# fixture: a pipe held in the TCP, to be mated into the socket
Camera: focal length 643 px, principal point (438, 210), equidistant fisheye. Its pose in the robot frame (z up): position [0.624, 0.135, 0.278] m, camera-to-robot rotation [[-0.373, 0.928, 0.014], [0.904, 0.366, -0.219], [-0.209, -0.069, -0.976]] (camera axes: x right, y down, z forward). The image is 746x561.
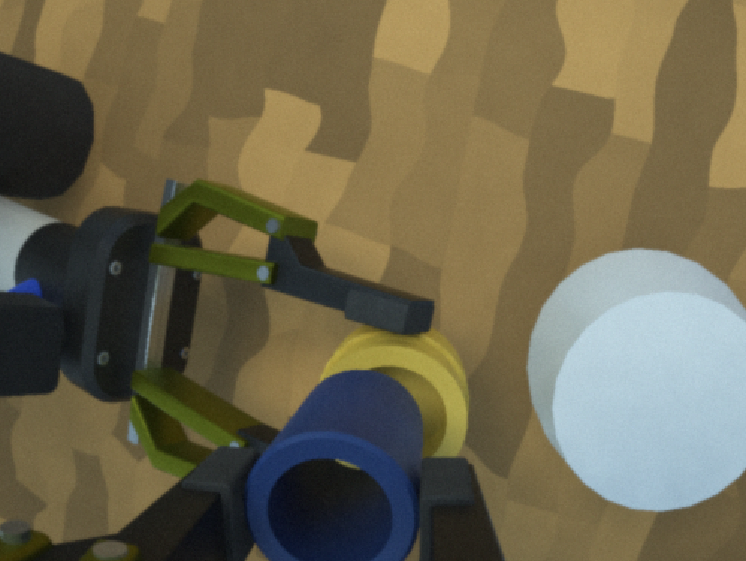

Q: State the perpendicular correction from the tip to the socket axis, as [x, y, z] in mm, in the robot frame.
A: [0.5, 6.6, -1.5]
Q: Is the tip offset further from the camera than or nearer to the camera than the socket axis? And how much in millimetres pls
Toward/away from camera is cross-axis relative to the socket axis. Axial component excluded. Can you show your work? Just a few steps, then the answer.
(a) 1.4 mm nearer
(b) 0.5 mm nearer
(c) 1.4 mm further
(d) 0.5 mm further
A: Tip at (361, 428), socket at (389, 420)
Gap along the axis ≈ 15.9 mm
Pushed straight in, it lands at (367, 409)
Its miss has a component of 4.7 px nearer to the camera
Scale that way ≈ 3.38 px/mm
Offset = 4.7 / 3.38 = 1.4 mm
Answer: a
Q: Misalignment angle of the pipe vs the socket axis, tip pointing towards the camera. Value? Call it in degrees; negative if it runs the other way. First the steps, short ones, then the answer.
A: If it were straight, the pipe would be seen about 21° from end-on
It's seen about 18° from end-on
Its back end leans 21 - 18 = 3° nearer to the camera, so its tip points further from the camera
Answer: -3
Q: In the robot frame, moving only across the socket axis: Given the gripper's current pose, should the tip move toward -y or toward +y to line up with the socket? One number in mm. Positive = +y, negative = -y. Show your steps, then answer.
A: Move to the right ≈ 6.6 mm, along [-0.12, 0.97, -0.23]
Move further from the camera ≈ 1.4 mm, along [0.99, 0.13, -0.01]
y: 6.6 × 0.97 + 1.4 × 0.13 = 6.6 mm
Answer: +6.6
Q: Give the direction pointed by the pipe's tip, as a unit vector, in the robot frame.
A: [0.06, -0.21, -0.98]
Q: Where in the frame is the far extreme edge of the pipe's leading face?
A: (347, 483)
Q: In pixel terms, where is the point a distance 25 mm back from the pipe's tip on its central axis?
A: (349, 462)
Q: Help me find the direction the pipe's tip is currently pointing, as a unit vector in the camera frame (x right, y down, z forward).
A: [-0.01, 0.04, 1.00]
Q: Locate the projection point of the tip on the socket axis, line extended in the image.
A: (385, 440)
